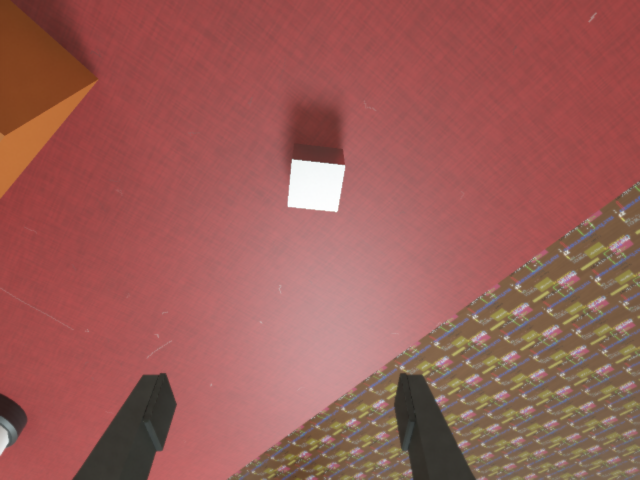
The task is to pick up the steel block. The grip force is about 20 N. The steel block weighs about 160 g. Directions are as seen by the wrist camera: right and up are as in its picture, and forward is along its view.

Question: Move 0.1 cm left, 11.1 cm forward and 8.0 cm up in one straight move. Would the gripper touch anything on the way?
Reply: No.
